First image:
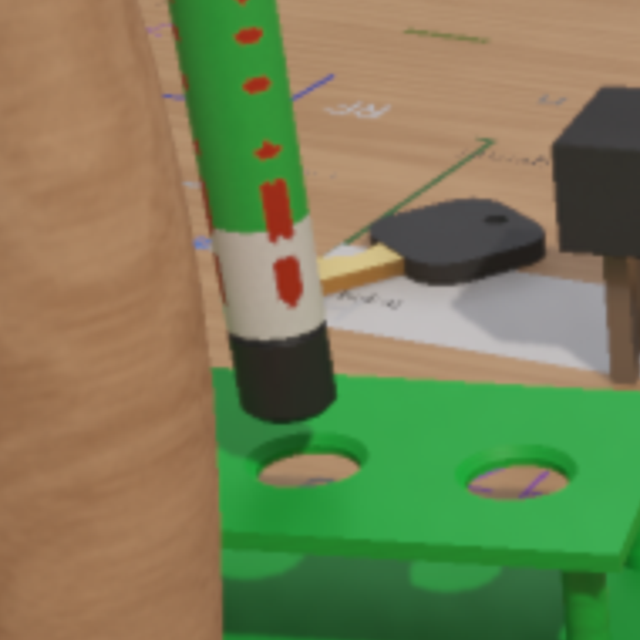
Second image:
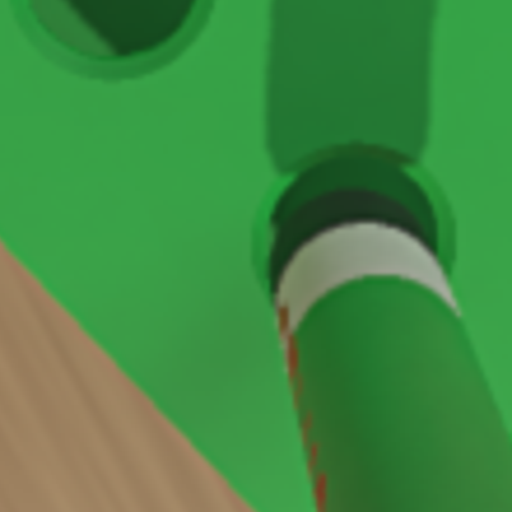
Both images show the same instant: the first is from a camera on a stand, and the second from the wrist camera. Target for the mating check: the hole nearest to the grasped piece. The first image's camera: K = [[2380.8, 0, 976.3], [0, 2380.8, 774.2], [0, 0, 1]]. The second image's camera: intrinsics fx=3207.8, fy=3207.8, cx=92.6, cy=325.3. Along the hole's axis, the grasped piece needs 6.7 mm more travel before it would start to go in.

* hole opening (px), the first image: (306, 459)
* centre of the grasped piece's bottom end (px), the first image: (290, 407)
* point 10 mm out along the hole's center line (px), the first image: (294, 379)
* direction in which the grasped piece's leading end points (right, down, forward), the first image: [-0.01, 0.83, 0.56]
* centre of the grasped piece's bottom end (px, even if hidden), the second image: (349, 264)
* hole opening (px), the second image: (353, 243)
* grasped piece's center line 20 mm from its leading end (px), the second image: (375, 350)
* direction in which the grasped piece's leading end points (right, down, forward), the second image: [0.00, -0.27, 0.96]
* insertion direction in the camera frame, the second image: [-0.01, -0.29, 0.96]
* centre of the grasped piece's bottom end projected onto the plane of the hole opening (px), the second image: (341, 237)
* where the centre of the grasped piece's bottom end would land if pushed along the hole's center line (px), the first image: (298, 460)
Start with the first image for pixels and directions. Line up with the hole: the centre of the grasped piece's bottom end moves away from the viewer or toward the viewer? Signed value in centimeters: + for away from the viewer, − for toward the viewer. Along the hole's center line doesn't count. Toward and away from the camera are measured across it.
0.00
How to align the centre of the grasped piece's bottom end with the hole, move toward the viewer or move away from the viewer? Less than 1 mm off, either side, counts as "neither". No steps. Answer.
neither
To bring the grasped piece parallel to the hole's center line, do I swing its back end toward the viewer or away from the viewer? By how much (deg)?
toward, 1 deg
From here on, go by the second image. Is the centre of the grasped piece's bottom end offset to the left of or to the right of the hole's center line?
left
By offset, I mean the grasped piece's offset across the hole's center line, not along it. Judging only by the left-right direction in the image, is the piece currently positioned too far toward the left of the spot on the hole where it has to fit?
Yes
